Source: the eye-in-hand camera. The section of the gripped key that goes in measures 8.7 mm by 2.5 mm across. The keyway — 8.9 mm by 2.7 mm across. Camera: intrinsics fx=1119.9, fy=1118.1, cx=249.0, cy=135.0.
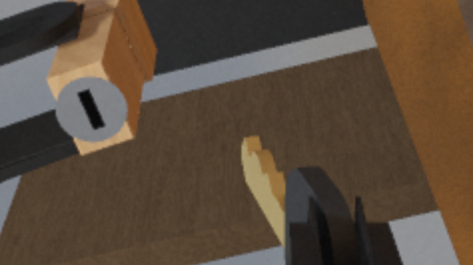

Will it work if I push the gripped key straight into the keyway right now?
No. Tilt the gripped key's tail end 11 deg left and 5 deg away from the camera, pivoting on its tip. Twist it 19 deg counterclockwise, as seen from its tail end. Shift the gripped key 30.7 mm left and 7.5 mm away from the camera. Then push it straight in.
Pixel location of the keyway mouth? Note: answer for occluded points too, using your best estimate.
[91, 109]
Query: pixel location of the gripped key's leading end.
[248, 151]
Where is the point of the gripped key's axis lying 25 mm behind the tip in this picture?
[283, 208]
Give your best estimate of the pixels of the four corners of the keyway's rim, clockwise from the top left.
[76, 92], [89, 88], [105, 126], [93, 130]
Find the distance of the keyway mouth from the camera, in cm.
23.2 cm
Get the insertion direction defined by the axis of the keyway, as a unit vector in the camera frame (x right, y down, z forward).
[-0.03, -0.42, 0.91]
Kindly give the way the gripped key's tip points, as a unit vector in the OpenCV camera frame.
[-0.22, -0.35, 0.91]
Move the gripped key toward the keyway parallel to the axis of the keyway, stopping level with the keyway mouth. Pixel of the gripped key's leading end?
[244, 90]
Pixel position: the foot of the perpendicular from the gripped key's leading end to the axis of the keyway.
[75, 174]
